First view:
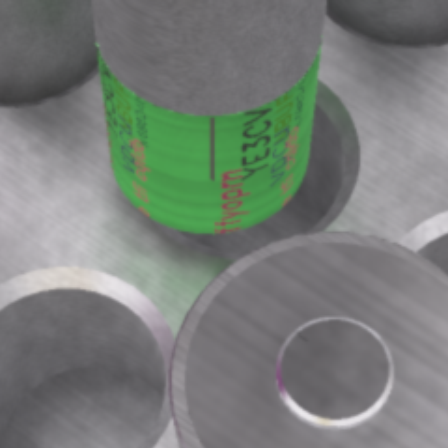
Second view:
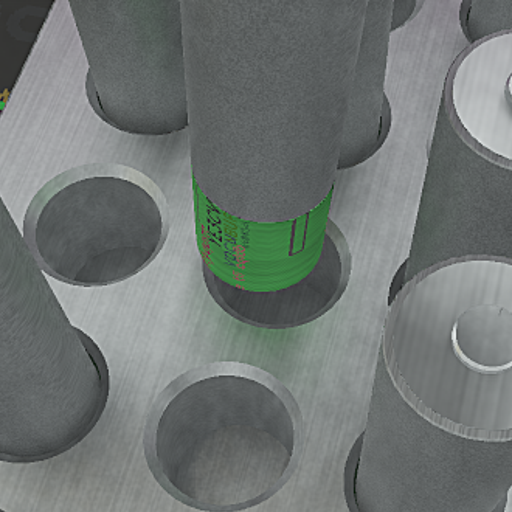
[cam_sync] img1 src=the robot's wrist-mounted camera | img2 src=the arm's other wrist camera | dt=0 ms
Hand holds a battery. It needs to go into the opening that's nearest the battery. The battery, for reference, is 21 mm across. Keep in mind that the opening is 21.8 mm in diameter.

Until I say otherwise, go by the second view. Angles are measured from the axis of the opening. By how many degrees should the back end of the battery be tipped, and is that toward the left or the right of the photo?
4.9°, toward the left.
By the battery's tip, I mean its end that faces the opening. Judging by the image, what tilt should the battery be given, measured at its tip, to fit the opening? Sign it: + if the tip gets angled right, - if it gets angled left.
4.9°
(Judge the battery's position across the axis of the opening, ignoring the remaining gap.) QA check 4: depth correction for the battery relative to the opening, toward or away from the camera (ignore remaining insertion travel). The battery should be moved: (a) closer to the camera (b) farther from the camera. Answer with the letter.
a
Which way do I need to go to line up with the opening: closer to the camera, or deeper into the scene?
Closer to the camera.
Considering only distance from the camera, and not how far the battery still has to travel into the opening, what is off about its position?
It is too far from the camera
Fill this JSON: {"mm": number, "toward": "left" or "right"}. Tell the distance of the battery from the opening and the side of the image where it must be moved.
{"mm": 2, "toward": "right"}
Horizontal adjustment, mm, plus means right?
2 mm
